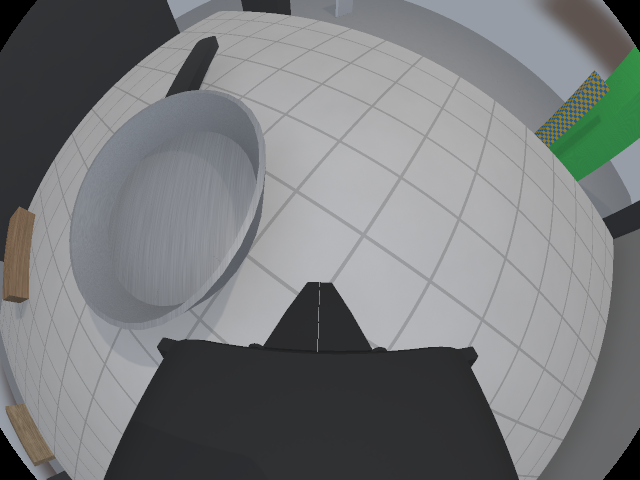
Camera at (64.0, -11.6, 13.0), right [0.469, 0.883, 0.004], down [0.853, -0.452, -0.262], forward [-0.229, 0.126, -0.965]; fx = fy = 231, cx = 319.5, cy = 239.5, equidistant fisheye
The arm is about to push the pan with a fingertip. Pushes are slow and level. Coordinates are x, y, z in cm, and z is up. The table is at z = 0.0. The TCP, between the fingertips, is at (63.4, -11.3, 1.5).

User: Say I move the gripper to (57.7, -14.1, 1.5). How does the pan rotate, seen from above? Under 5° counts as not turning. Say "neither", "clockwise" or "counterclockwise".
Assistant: neither

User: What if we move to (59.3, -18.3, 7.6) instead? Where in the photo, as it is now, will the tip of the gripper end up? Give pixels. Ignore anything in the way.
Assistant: (94, 251)
